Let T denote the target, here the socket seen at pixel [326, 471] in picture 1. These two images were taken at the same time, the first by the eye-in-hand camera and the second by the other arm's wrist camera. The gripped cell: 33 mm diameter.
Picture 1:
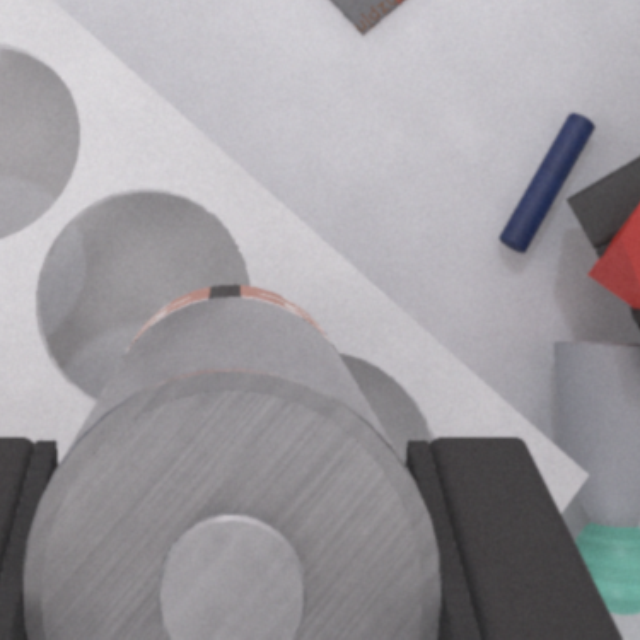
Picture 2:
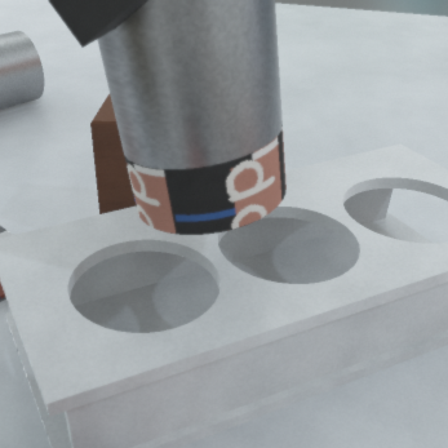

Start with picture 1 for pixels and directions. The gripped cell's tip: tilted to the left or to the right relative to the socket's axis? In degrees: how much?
left, 1°
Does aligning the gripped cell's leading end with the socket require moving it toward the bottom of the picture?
yes
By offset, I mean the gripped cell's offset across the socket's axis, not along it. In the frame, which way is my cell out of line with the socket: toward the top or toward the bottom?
top
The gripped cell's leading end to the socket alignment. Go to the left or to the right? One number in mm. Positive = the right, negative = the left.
14
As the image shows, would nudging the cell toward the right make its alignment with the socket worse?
No
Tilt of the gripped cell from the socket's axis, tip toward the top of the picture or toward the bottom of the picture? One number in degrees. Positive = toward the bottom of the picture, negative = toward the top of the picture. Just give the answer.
-10
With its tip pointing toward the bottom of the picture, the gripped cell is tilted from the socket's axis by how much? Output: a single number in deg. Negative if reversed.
-10
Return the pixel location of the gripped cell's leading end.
(231, 405)
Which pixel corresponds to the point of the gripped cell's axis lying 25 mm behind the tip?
(231, 457)
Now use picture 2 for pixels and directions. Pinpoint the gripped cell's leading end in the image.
(210, 197)
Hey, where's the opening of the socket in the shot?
(144, 281)
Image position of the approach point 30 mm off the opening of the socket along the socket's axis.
(138, 159)
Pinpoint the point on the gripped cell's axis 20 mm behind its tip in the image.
(197, 108)
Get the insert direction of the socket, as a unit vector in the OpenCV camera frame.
[0.02, 0.77, 0.63]
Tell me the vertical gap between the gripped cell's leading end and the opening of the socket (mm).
17 mm
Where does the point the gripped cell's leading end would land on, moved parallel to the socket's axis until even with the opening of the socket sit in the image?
(208, 258)
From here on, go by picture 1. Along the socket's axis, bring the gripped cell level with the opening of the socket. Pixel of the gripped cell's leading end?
(234, 399)
